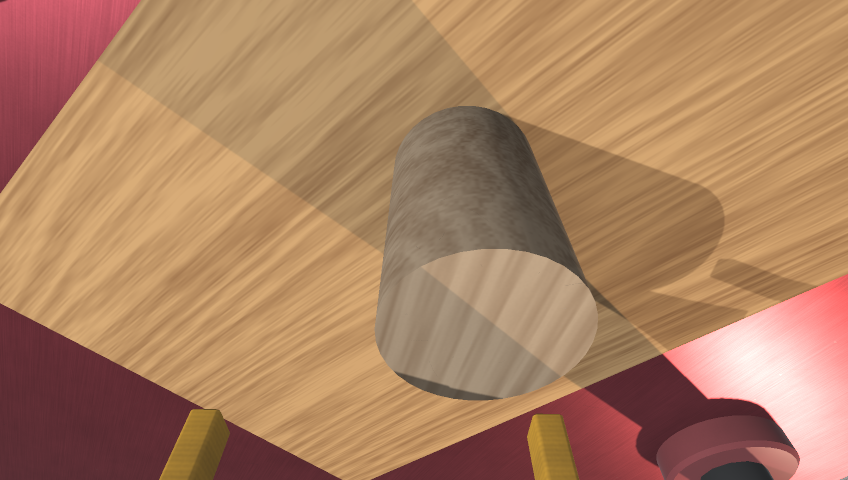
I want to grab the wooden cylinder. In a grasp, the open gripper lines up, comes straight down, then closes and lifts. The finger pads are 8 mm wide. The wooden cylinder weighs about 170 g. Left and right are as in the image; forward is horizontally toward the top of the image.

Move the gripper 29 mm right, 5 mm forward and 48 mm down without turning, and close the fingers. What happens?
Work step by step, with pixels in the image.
Open fingertips: [363, 276] and [594, 279]
Their height above the table: 71 mm
Way in: clear.
The fingers overlap it by 24 mm from their tips.
Width at the pads: 61 mm
Once gripped, the pads press on it head-on.
Weight: about 170 g
Center of mass: [471, 236], 0 mm horizontally from the middle of where it's gripped
The pads can hold that.
Answer: It's held firmly, and lifts cleanly.
